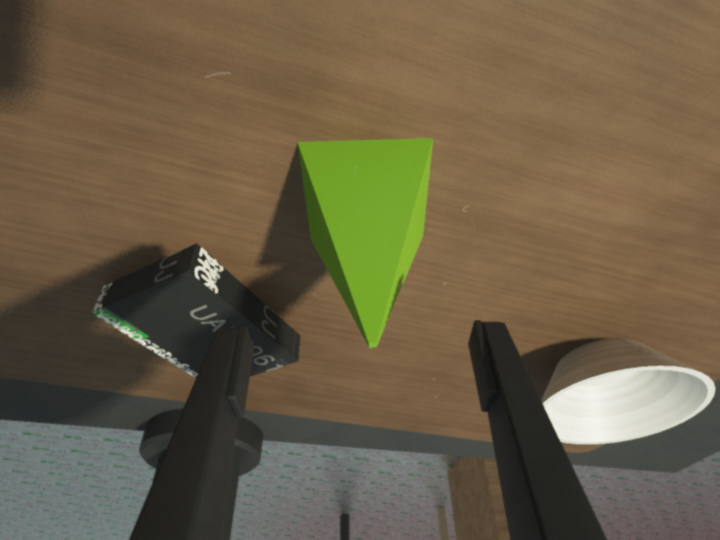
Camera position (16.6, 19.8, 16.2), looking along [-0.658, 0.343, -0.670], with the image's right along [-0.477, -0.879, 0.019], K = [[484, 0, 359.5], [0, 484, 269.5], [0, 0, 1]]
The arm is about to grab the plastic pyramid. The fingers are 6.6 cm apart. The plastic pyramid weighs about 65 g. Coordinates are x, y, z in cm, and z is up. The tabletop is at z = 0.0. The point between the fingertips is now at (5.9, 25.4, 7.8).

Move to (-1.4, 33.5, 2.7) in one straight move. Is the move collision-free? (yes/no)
yes
